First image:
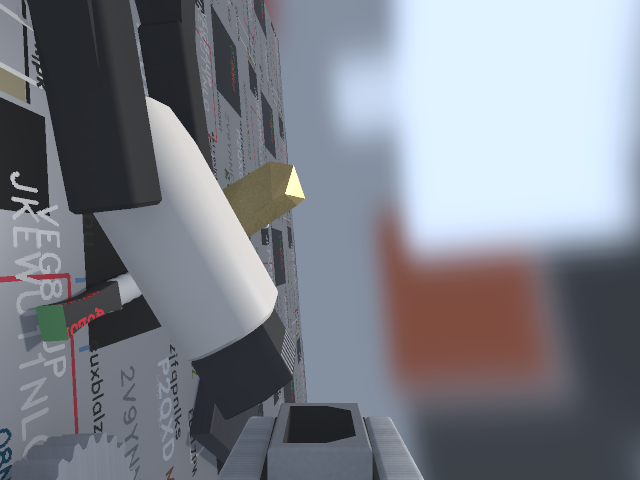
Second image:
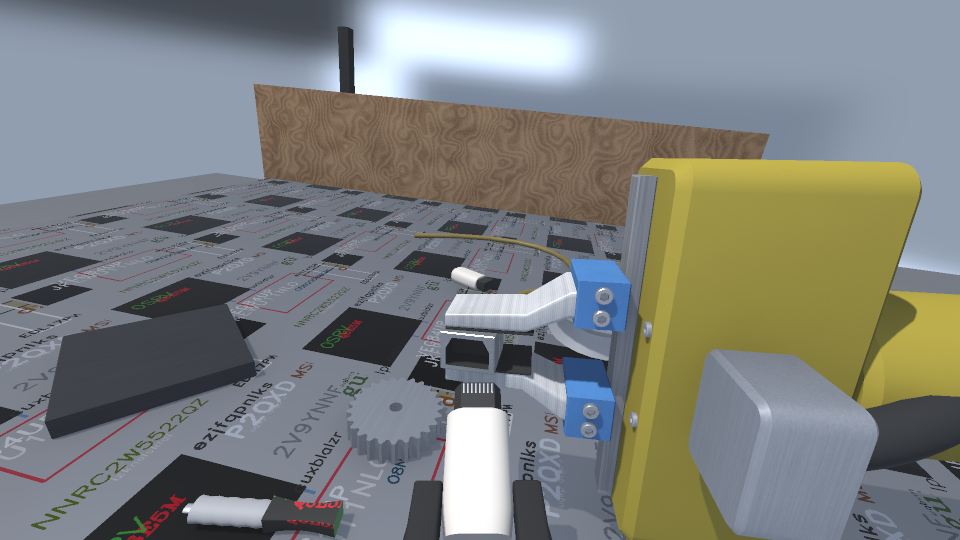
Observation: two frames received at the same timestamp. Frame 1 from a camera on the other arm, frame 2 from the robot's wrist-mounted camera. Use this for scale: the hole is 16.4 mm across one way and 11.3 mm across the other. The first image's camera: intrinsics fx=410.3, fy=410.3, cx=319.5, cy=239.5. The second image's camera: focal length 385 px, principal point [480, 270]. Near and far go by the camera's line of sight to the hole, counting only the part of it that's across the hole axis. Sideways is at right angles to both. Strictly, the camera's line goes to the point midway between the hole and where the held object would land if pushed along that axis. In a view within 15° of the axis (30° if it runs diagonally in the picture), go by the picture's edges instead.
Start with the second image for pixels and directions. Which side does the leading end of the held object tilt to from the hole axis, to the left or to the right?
Left
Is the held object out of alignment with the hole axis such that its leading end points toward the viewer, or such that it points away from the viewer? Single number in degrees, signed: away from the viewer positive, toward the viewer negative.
-23
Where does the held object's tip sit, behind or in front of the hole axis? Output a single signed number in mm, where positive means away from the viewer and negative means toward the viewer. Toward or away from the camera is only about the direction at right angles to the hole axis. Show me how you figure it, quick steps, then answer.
The second image: leading end at [477, 389], hole at [466, 353]
The first image: leading end at [265, 377], hole at [319, 422]
Let g be the gap along the axis, d the offset away from the second image's camera, and s the offset to the right in the second image
s ≈ 8.7 mm
In the second image it looks 9.3 mm out along the axis: 0.52 g + 0.85 d - 0.05 s = 9.3
In the first image it looks 6.4 mm out along the axis: 0.94 g + 0.12 d - 0.33 s = 6.4
Solving: g = 9.1 mm, d = 5.9 mm
Final answer: +5.9
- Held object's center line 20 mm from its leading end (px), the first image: [201, 267]
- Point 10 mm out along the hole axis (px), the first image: [319, 362]
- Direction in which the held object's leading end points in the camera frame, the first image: [0.46, 0.88, 0.14]
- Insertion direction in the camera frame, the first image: [0.00, 1.00, -0.06]
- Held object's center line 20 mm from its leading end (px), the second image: [477, 449]
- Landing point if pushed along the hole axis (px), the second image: [482, 376]
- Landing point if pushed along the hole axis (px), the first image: [265, 437]
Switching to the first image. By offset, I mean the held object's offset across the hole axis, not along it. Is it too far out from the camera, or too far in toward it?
Too far in toward the camera, 5.6 mm.
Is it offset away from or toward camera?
Toward
